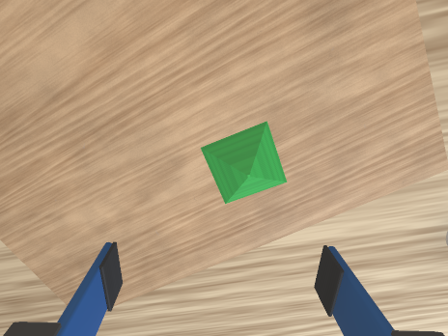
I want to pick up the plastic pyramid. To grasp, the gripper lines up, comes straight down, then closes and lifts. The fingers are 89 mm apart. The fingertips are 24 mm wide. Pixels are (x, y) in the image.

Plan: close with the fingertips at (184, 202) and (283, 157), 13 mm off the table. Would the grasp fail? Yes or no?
Yes
